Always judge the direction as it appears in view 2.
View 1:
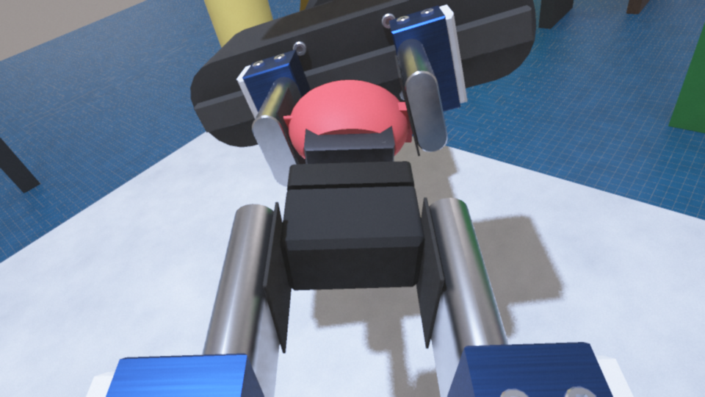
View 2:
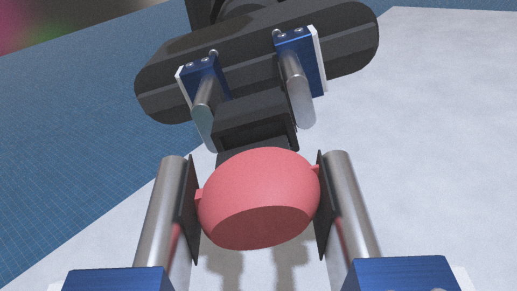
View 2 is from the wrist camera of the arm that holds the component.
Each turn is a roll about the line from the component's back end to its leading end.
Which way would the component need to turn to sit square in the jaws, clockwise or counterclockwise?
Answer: Clockwise
